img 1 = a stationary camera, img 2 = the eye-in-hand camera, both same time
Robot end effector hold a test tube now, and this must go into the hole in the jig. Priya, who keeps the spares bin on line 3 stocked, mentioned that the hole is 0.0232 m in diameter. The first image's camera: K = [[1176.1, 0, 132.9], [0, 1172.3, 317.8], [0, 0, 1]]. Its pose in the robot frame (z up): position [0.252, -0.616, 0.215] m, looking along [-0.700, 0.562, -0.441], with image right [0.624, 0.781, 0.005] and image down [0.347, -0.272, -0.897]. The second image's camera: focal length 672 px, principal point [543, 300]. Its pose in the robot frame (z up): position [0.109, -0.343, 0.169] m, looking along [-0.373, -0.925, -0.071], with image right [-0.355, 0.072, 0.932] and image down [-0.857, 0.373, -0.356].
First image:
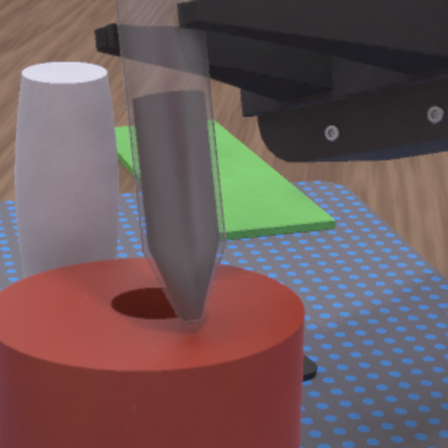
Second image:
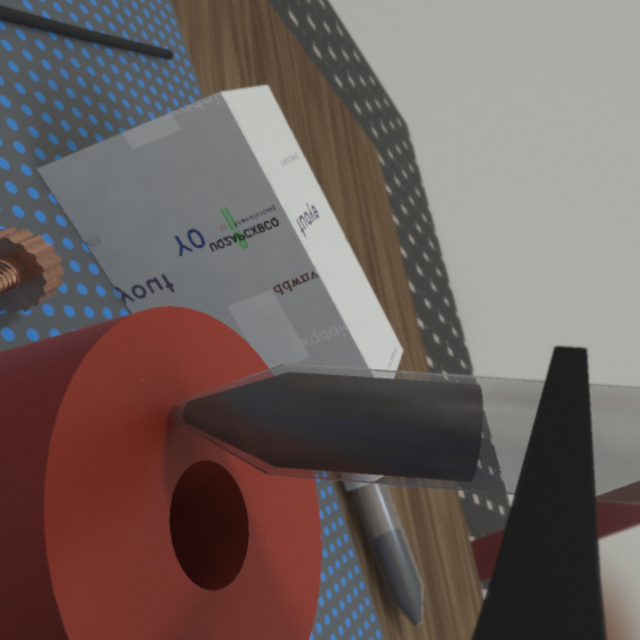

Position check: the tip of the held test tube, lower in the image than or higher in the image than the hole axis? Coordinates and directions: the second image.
higher
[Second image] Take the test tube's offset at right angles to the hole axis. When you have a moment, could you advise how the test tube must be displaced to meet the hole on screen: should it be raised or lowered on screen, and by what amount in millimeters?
Lowered, 20.7 mm
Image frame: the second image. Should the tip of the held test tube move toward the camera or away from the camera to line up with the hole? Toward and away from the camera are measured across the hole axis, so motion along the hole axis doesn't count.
away
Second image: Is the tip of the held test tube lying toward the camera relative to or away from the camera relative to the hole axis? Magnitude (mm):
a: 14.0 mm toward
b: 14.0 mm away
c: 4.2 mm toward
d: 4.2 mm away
c
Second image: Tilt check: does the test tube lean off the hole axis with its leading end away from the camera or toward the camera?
toward
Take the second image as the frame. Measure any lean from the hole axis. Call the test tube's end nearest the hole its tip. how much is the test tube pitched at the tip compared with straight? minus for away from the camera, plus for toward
+2°
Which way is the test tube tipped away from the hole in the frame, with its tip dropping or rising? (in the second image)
rising
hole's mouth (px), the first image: [157, 302]
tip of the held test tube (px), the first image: [192, 322]
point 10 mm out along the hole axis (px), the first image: [156, 264]
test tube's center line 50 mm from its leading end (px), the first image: [169, 107]
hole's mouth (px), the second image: [212, 523]
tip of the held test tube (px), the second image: [185, 411]
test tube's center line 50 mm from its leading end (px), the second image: [460, 431]
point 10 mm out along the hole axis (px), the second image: [263, 510]
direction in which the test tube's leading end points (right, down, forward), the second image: [-1.00, -0.06, 0.07]
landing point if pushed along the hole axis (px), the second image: [174, 414]
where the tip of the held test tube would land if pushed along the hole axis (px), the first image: [192, 331]
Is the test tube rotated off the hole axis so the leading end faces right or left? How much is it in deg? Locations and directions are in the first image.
right, 6°
